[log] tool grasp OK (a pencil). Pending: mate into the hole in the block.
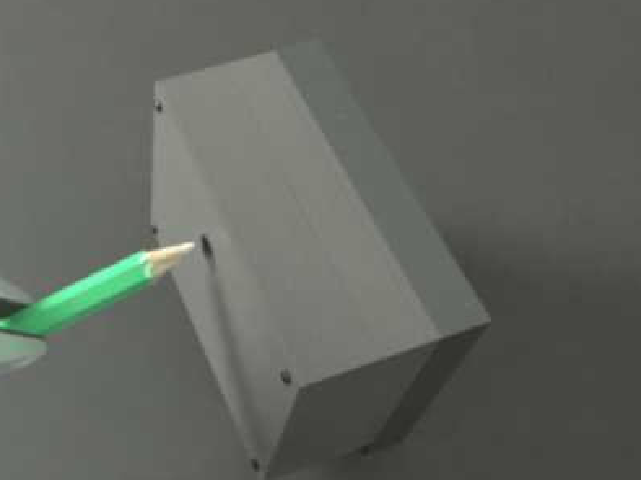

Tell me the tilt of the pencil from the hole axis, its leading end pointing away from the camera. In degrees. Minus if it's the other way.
-8
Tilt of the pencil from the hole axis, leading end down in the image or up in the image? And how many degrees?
up, 9°
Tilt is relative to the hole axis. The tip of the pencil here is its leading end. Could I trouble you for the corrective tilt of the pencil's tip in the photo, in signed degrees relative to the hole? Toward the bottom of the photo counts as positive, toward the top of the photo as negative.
+9°
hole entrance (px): [208, 253]
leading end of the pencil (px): [193, 245]
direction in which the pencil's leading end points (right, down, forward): [0.90, -0.44, 0.08]
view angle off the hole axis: 76°
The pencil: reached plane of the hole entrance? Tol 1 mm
no
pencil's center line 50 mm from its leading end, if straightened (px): [40, 291]
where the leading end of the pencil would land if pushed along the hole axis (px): [205, 241]
